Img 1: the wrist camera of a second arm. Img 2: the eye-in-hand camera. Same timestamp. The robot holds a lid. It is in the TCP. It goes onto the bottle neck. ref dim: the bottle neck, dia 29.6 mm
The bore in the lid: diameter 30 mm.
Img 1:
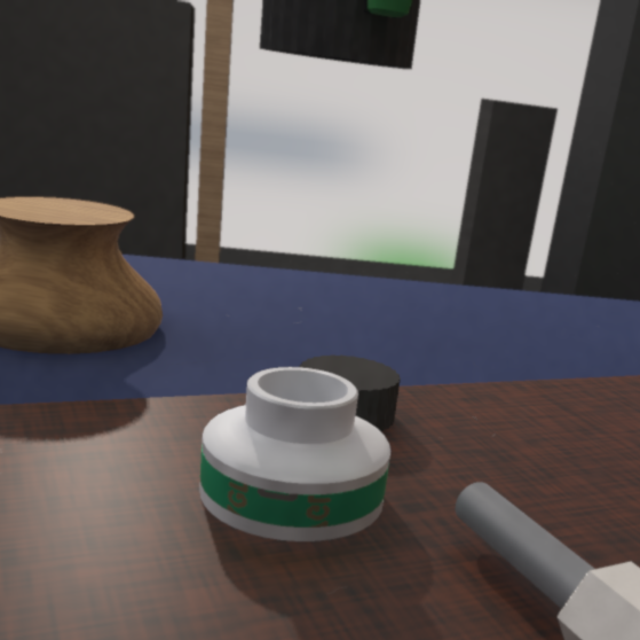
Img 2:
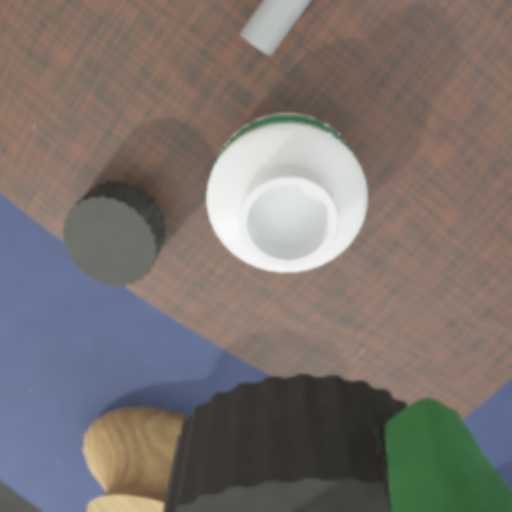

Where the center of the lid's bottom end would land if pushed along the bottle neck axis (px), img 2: (288, 223)
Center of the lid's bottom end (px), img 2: (300, 456)
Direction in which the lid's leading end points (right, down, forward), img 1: [-0.12, 0.92, 0.37]
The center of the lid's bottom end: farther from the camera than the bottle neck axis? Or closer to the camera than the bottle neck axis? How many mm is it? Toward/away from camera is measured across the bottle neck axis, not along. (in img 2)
0.1 mm closer
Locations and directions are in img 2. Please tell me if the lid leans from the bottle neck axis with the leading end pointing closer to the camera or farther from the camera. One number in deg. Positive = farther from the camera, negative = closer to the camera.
0.0
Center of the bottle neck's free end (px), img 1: (303, 385)
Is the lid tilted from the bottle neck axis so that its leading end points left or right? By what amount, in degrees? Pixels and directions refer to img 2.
0.0°
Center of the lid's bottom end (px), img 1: (336, 59)
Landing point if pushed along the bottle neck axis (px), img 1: (303, 385)
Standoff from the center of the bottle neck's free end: 80.3 mm
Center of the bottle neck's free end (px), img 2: (288, 224)
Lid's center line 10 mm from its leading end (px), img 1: (340, 11)
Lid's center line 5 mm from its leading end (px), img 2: (301, 483)
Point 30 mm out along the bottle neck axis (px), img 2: (291, 279)
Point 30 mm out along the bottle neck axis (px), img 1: (314, 274)
